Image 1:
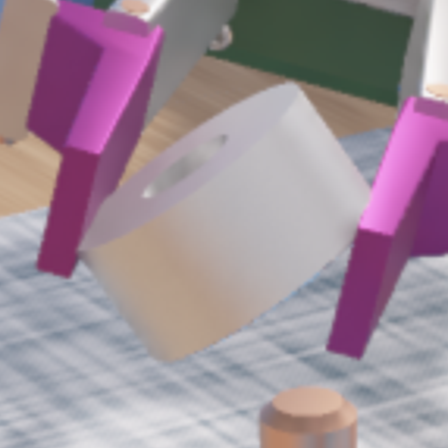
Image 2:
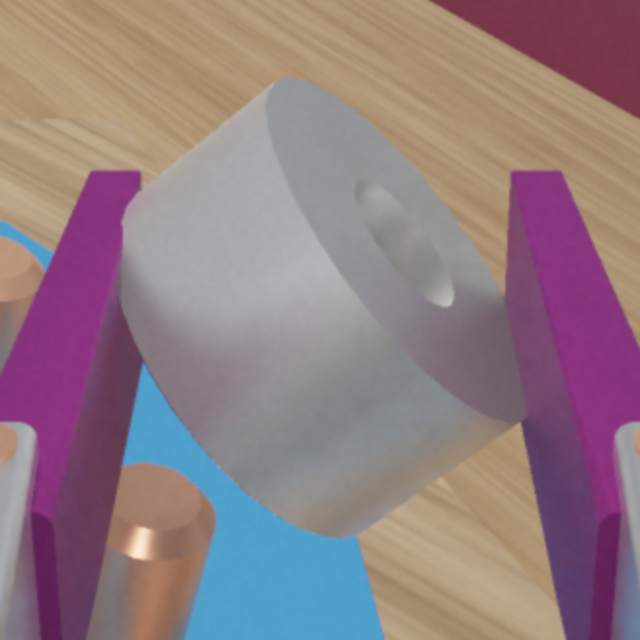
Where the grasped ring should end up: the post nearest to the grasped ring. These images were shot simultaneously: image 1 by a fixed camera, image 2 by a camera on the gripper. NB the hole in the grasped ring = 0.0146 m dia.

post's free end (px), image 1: (308, 401)
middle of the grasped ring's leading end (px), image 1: (265, 277)
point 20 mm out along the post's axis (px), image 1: (306, 270)
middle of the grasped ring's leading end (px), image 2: (250, 357)
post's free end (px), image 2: (152, 495)
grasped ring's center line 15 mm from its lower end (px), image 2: (365, 270)
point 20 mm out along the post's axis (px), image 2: (194, 332)
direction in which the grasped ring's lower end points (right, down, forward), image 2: [-0.75, 0.61, 0.25]
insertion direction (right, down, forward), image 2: [-0.24, 0.91, 0.34]
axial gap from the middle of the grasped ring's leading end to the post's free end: 18.6 mm
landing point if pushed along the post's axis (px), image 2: (209, 507)
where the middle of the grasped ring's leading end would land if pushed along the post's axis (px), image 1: (266, 398)

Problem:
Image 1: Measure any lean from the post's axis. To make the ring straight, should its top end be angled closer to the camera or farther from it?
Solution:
It should be angled closer to the camera.

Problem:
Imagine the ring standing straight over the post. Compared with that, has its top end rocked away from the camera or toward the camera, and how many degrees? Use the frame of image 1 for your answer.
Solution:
Away from the camera, 7.2 degrees.

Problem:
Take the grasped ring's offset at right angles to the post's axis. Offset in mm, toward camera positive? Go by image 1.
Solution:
-1.0 mm

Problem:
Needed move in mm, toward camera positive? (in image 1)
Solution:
1.0 mm

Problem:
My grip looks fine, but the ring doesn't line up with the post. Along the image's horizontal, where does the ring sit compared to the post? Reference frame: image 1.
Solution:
To the left of it.

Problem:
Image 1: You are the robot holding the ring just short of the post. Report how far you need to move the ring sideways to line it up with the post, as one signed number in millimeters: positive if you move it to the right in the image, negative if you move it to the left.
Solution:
+5.9 mm

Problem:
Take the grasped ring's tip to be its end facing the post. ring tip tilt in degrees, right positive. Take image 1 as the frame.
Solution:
34.0

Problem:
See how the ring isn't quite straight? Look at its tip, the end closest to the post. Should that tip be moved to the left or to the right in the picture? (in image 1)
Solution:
Left
